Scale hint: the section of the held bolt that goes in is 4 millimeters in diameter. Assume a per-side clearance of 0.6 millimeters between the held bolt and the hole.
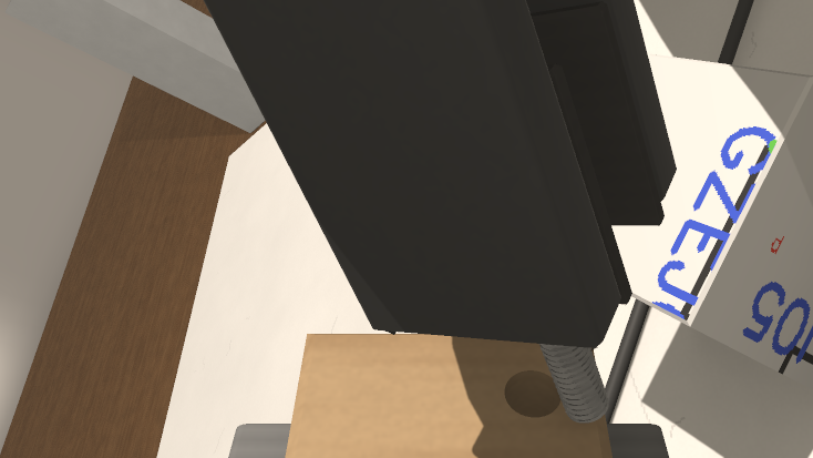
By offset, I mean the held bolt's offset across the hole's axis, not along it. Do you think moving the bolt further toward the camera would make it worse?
Yes
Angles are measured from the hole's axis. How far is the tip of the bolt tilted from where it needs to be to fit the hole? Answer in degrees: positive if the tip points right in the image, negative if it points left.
+21.4°
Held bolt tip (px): [587, 406]
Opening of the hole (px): [532, 393]
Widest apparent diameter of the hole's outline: 57 px
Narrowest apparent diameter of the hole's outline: 46 px
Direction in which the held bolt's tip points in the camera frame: [0.34, 0.82, 0.45]
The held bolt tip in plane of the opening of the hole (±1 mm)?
Yes
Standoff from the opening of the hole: 0.8 mm
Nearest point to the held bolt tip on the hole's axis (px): [533, 387]
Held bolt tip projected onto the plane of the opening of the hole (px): [586, 412]
